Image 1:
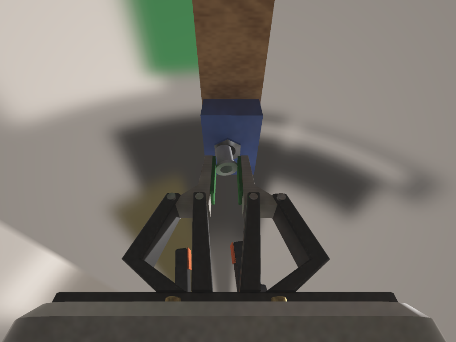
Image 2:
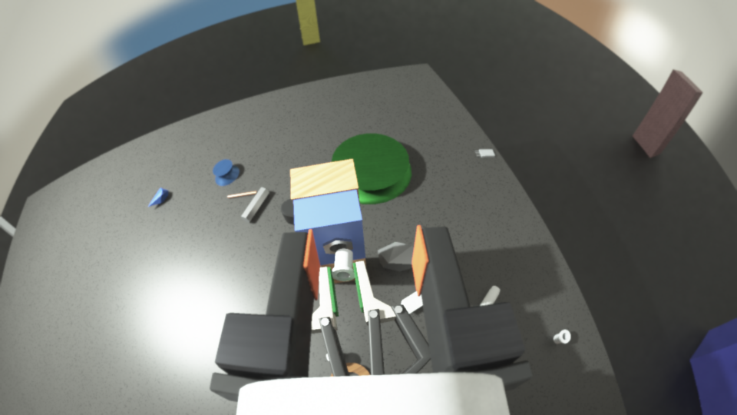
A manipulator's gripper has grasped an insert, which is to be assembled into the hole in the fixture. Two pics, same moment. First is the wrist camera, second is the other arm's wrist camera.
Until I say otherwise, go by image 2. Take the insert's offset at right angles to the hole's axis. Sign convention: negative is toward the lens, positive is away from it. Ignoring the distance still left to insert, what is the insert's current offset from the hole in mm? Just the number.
3.7
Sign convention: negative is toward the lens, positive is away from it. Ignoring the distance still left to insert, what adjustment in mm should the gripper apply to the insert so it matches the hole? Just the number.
-3.7
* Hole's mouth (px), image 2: (338, 247)
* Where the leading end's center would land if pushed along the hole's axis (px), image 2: (343, 249)
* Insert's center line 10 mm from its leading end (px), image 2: (343, 265)
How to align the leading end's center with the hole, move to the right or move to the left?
Left
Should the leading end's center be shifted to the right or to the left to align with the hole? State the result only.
Left
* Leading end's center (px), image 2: (344, 253)
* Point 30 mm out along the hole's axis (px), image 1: (227, 181)
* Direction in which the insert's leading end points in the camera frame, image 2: [-0.01, -0.72, 0.69]
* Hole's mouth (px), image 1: (227, 151)
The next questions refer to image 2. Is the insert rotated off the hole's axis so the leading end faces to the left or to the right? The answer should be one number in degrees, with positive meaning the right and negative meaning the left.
9.6
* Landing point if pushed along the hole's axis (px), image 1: (223, 147)
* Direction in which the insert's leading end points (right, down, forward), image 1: [-0.16, -0.83, 0.54]
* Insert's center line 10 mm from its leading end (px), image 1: (225, 160)
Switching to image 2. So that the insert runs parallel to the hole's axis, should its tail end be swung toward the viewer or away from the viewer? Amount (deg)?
9.8° away
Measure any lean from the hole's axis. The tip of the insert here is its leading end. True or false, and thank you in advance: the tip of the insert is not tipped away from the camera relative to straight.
False
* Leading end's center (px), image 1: (223, 150)
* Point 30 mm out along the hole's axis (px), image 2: (344, 289)
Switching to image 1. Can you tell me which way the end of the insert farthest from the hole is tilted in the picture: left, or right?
Right
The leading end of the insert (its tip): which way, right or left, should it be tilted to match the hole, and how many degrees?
Right, 9.2°
